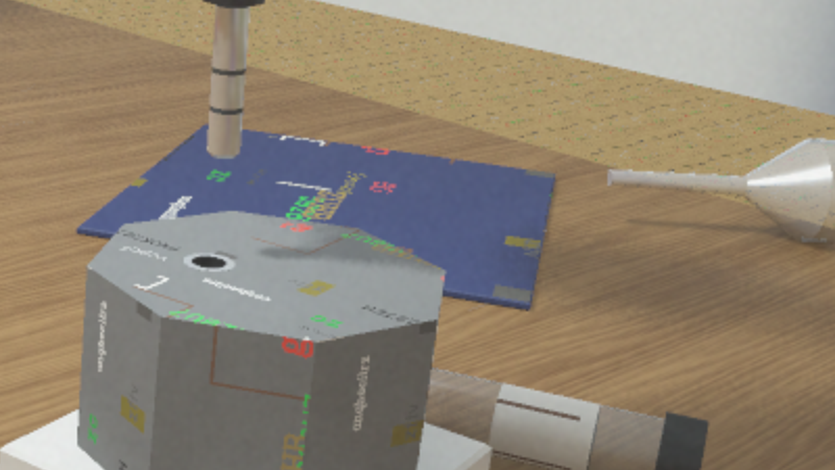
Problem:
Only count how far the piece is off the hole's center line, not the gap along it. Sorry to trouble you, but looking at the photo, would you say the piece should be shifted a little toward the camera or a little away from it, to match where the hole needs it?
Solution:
toward
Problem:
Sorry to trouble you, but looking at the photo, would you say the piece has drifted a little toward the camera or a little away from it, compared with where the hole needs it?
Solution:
away
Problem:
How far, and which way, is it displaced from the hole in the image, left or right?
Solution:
0.9 mm right
